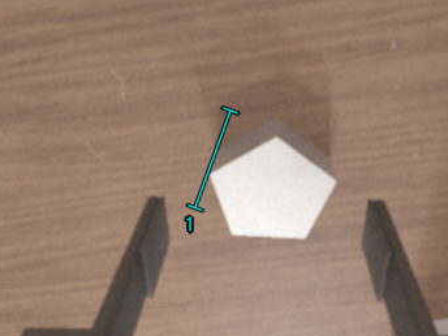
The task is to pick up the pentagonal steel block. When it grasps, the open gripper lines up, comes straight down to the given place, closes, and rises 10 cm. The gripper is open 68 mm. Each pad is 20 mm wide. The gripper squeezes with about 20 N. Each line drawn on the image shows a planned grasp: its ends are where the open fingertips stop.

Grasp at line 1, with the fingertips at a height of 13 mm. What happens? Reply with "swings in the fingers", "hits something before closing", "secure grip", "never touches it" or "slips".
slips
